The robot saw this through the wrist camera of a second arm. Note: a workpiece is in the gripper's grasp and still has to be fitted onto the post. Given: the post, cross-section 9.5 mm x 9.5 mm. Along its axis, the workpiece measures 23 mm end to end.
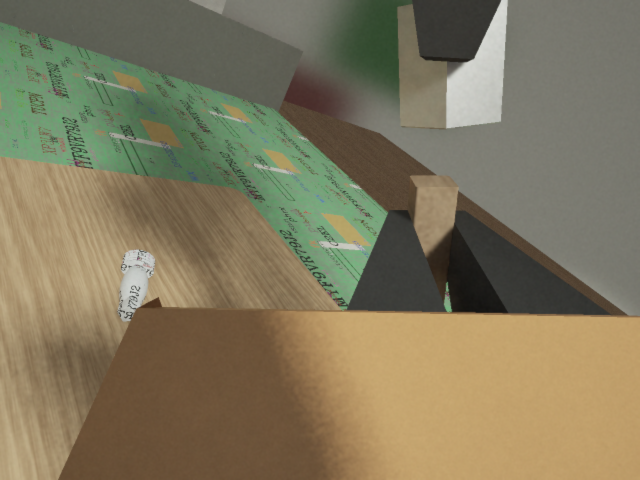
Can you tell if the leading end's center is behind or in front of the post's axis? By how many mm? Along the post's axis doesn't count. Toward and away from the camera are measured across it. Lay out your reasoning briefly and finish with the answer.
Leading end at (450, 121), post at (433, 181)
Gap along the axis ≈ 14.0 mm
Pushed straight on, it lands at (443, 185)
Its miss has a component of 3.1 px toward the viewer
Scale that way ≈ 1.21 px/mm
Offset = 3.1 / 1.21 = 2.6 mm
Answer: 2.6 mm in front
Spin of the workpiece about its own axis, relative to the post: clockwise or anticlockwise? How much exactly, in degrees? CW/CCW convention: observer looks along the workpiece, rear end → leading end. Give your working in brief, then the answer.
Across its leading end, its midline runs from (405, 123) to (500, 119)
Matched to the post, that would run from (404, 125) to (497, 117)
So it's rolled about 18° clockwise
Answer: 18 degrees clockwise
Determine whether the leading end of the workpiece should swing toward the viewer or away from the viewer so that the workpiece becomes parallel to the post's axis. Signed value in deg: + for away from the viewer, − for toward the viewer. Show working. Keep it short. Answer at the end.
If it were straight, the workpiece would be seen about 82° from end-on
It's seen about 82° from end-on
Its rear end leans 82 - 82 = 0°
Answer: 0
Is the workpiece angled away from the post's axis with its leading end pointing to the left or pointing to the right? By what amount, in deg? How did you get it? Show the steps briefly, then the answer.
Leading end at (450, 121)
10 mm back along its center line: (451, 71)
If it were straight, that would be at (456, 70)
The difference has a component of 4.7 px to the left
At about 5.1 px/mm, that's 4.7 / 5.1 = 0.9 mm
Its rear end leans asin(0.9 / 10) = 5° that way, so its leading end points to the right
Answer: 5 degrees right
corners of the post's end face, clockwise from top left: (409, 175), (449, 175), (459, 187), (416, 187)
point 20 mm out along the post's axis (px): (442, 90)
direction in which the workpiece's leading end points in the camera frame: [0.09, 0.93, 0.37]
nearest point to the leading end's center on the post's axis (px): (439, 119)
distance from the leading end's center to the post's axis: 3.5 mm
